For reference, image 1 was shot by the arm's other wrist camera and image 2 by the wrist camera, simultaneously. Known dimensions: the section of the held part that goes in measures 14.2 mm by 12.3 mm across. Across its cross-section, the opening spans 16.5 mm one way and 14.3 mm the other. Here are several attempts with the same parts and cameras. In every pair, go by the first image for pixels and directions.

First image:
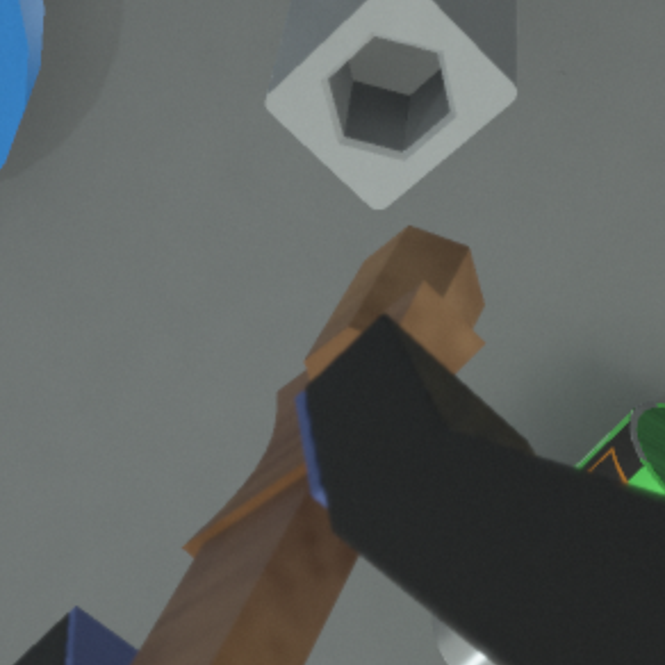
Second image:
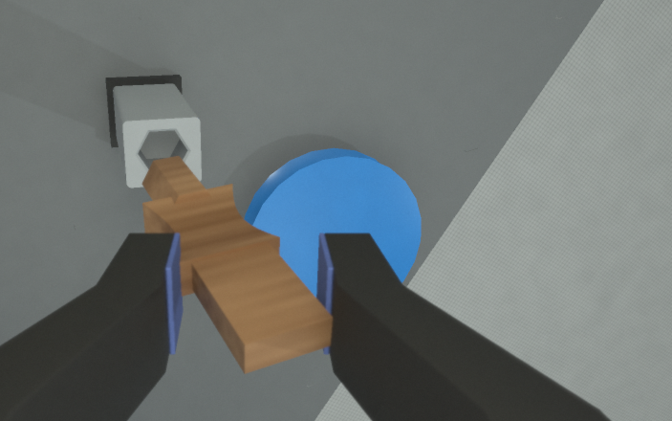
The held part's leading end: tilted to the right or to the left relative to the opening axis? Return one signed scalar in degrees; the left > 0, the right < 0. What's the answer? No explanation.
-14
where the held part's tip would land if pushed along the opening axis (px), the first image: (440, 107)

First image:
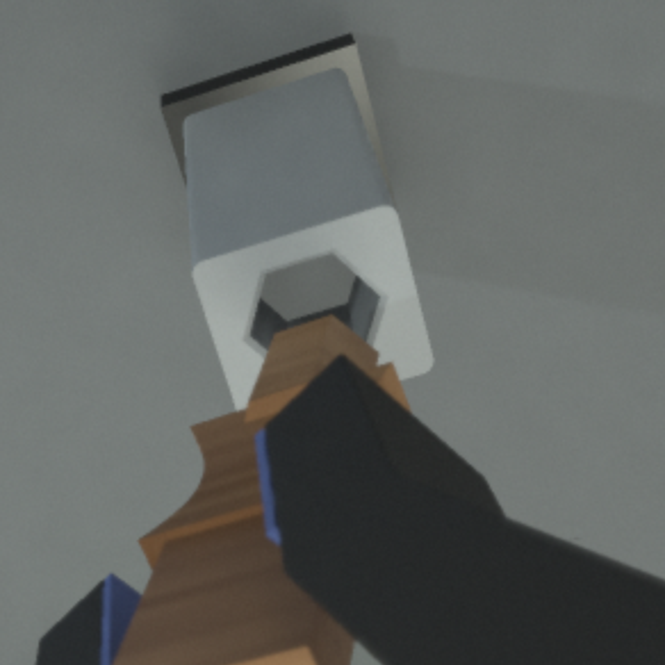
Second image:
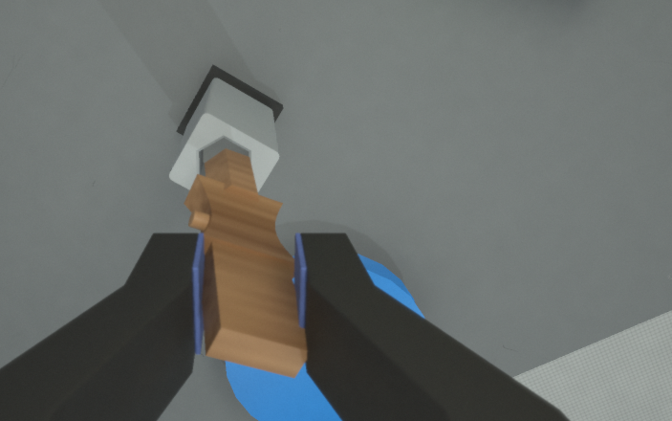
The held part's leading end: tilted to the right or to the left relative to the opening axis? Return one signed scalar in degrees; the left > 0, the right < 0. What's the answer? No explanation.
-11
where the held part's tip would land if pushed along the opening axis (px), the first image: (315, 336)

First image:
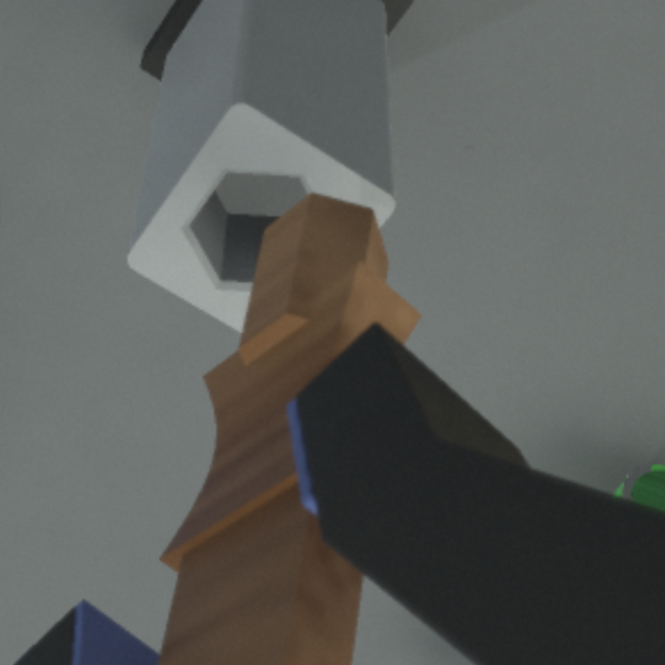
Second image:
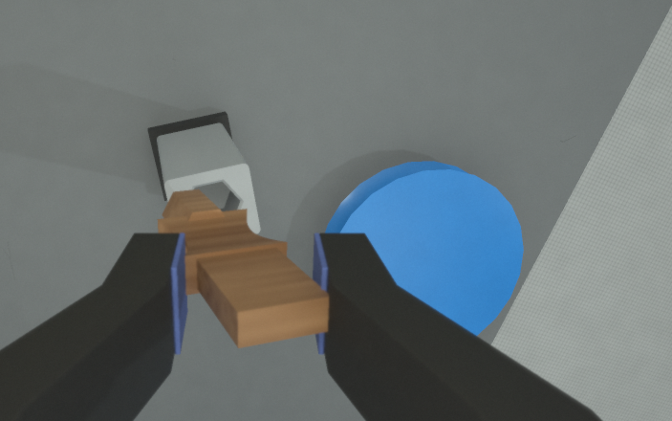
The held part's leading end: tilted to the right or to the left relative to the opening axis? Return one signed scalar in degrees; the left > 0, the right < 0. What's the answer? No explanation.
-6
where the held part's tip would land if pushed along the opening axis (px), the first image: (328, 200)

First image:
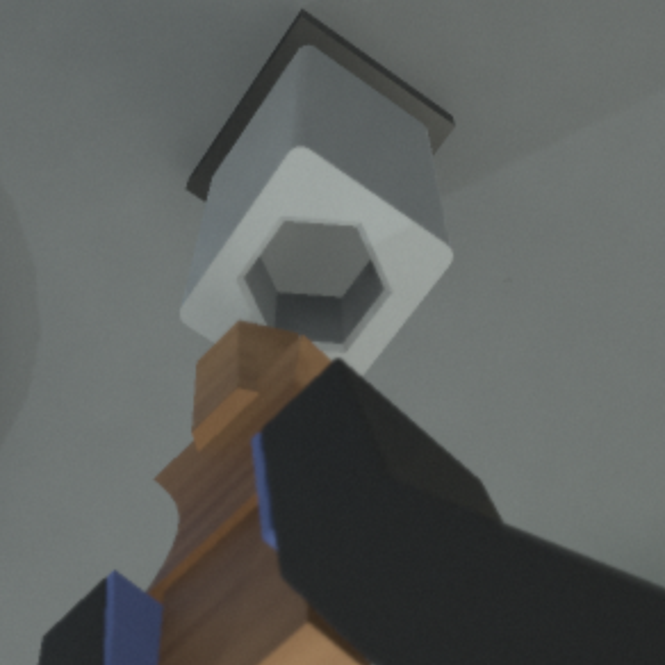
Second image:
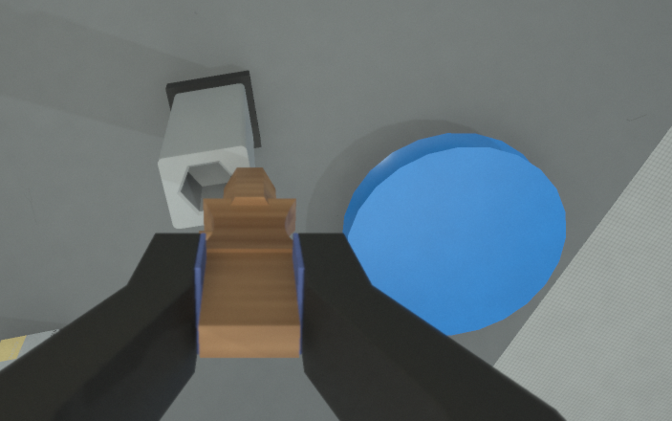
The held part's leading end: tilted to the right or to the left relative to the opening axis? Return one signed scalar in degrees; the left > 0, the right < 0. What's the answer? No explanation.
+3
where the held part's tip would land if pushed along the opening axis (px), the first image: (256, 362)

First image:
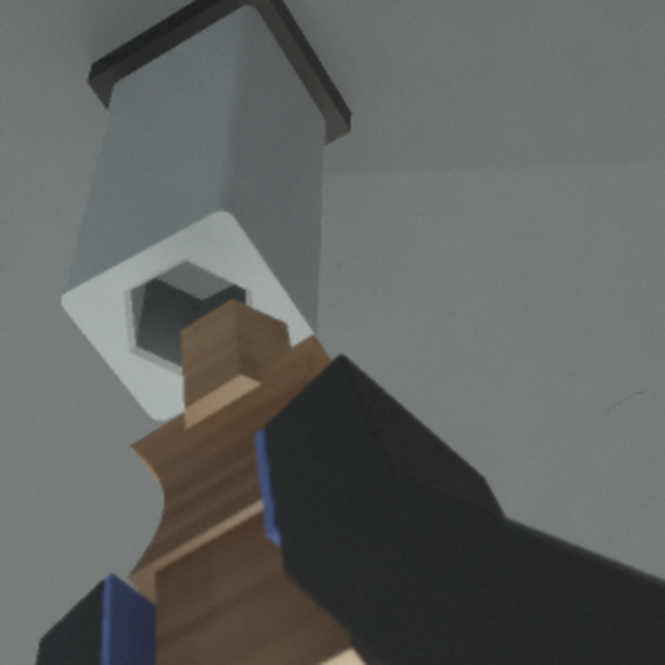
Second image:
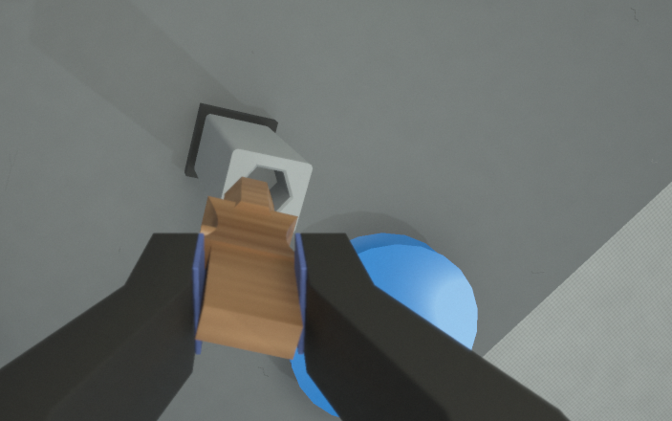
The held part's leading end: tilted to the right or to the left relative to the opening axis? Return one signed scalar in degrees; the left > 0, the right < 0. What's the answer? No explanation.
+5
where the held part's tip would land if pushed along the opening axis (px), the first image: (240, 297)
